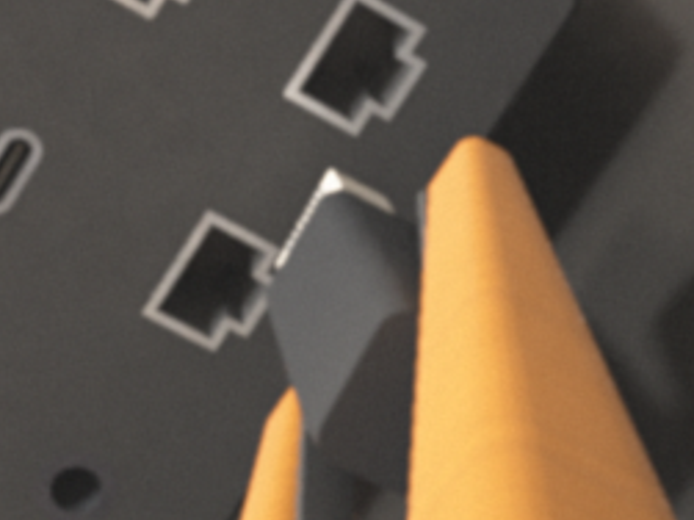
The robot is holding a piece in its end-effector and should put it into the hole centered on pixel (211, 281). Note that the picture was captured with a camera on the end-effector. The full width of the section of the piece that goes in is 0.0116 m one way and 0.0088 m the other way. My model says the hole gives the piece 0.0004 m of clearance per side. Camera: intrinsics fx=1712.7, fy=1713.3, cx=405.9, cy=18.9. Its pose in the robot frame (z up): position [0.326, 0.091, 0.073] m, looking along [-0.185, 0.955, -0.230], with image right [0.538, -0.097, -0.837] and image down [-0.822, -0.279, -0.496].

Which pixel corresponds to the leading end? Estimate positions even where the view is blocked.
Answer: (330, 229)
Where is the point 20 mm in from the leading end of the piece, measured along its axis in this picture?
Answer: (359, 287)
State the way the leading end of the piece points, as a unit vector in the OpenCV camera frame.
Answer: [-0.18, -0.16, 0.97]
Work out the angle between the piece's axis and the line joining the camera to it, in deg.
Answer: 18 degrees
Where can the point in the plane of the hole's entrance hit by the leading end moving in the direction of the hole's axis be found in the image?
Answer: (327, 203)
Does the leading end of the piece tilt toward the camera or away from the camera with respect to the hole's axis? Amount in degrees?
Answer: Away, 7 degrees
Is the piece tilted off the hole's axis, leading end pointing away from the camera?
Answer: Yes
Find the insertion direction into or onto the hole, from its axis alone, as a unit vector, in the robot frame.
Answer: [0.00, 1.00, 0.00]
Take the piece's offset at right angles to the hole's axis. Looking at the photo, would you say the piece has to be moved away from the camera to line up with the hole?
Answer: Yes
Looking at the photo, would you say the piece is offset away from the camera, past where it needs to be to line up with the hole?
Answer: No
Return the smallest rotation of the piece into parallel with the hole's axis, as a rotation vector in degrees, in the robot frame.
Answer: [0, 0, -8]
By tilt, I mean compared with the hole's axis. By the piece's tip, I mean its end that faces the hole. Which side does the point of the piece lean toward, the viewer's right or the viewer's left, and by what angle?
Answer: The viewer's left, 5°
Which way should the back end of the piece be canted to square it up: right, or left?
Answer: It should be canted left.
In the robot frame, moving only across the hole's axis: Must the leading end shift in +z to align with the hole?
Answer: Yes
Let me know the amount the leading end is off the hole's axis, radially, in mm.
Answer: 15.7 mm
